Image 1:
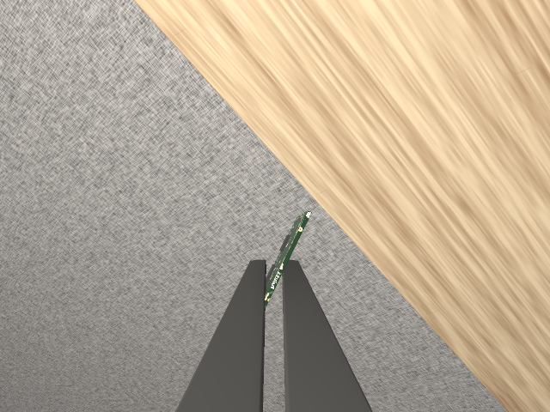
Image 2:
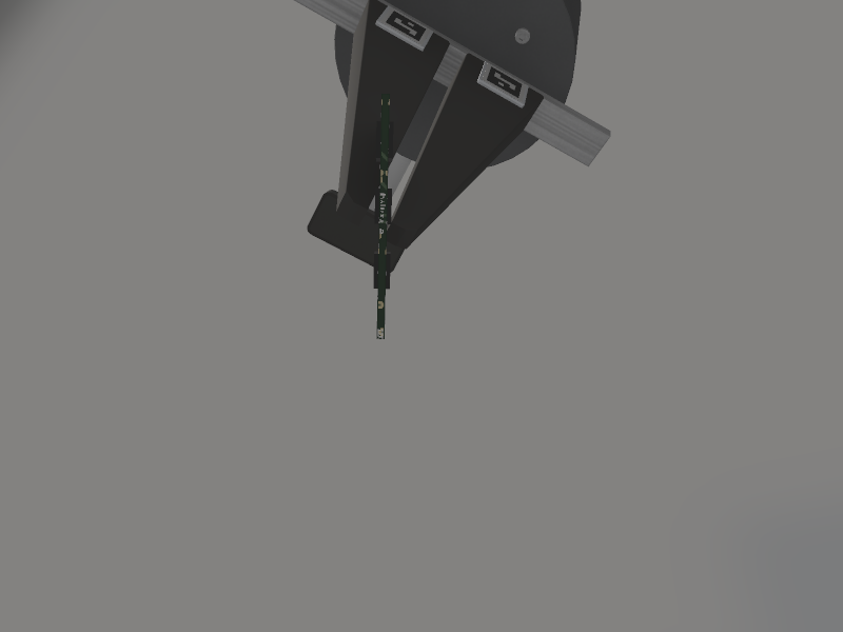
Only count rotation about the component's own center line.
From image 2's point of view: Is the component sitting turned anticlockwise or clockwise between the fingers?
anticlockwise
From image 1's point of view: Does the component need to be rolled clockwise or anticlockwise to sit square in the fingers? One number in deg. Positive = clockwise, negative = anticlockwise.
-26
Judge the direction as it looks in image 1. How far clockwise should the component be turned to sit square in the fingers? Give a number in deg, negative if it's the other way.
-26
